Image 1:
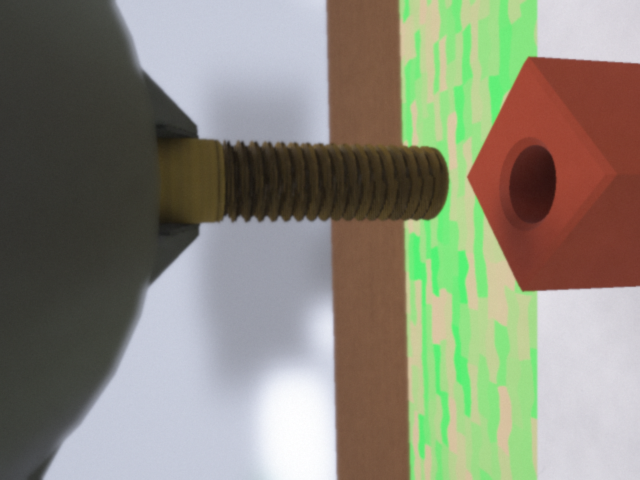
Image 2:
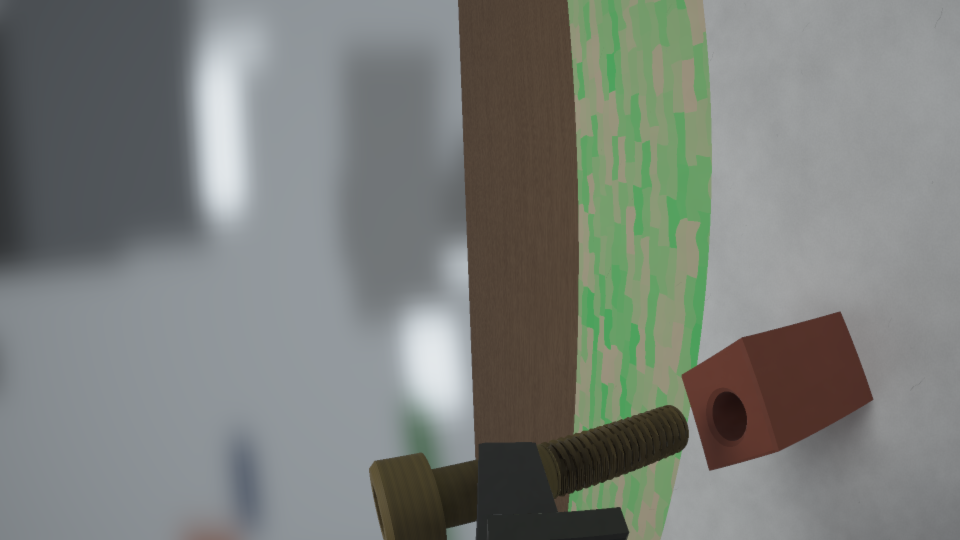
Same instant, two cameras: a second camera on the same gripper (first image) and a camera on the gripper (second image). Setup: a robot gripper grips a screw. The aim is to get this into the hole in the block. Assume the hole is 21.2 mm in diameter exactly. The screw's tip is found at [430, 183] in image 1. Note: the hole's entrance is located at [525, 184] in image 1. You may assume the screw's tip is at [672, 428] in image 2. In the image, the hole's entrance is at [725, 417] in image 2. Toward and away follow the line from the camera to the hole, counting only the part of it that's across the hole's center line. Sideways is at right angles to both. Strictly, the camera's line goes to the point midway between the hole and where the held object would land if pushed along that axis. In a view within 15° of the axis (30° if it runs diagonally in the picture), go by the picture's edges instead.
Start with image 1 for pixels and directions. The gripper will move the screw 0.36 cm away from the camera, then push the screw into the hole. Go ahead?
Not yet. That move goes the wrong way. Swing the screw's tail end 5° away from the camera, pivoting on its tip. Move the screw 0.36 cm toward the camera. Then push it straight in.
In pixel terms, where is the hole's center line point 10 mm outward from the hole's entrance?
[491, 184]
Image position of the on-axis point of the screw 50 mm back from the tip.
[243, 181]
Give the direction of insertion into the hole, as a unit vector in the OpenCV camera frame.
[0.98, -0.02, 0.21]
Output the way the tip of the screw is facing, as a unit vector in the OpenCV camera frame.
[0.96, -0.02, 0.29]
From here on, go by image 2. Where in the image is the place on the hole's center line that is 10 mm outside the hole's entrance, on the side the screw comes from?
[708, 423]
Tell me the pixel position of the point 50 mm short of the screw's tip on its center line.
[561, 466]
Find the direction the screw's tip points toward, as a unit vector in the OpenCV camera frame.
[0.94, -0.10, 0.32]
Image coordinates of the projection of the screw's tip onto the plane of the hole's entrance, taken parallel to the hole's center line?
[720, 413]
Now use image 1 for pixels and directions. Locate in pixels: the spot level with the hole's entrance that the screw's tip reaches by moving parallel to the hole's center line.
[517, 184]
